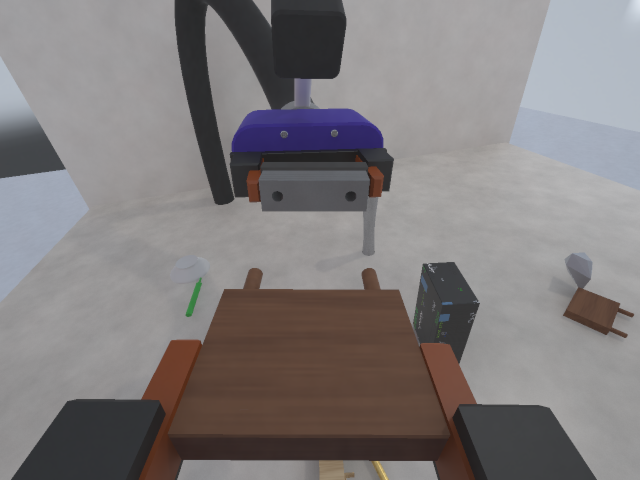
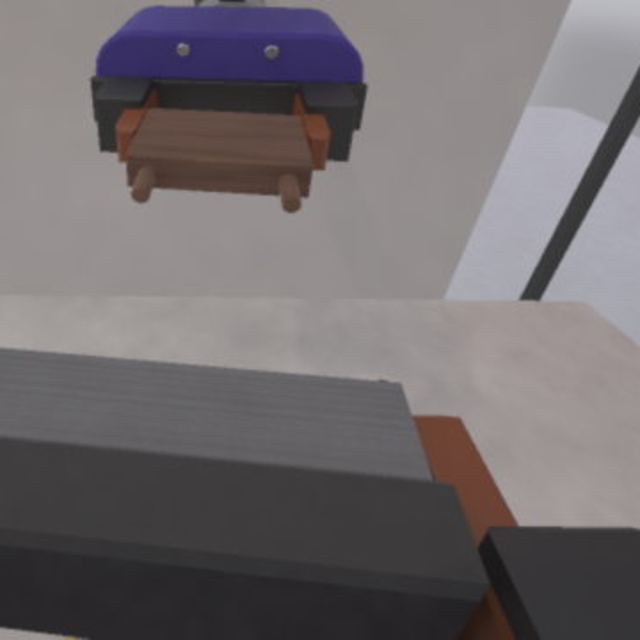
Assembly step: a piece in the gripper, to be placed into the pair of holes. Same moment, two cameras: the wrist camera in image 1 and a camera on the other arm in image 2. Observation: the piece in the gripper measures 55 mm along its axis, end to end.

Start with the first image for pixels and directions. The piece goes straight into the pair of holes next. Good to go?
Yes. It's lined up and straight, so guide it straight in.
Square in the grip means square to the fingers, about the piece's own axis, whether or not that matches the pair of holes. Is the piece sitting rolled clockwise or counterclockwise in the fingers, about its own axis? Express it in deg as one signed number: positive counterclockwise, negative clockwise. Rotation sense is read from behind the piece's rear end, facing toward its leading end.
1
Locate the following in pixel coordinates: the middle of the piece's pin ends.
(312, 272)
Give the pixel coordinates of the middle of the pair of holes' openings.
(314, 196)
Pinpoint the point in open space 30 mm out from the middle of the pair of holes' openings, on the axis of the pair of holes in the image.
(313, 223)
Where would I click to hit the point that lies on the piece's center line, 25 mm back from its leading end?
(311, 328)
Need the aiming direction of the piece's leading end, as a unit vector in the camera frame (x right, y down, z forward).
[0.00, -0.53, 0.85]
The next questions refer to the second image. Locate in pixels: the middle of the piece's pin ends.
(215, 200)
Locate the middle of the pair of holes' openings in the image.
(191, 406)
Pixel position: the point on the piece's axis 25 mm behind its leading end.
(219, 161)
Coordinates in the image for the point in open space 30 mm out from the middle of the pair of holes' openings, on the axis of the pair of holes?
(204, 284)
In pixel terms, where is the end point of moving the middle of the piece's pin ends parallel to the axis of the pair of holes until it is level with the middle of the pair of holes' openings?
(193, 406)
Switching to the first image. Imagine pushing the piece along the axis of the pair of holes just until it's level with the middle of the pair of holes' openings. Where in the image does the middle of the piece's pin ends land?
(313, 196)
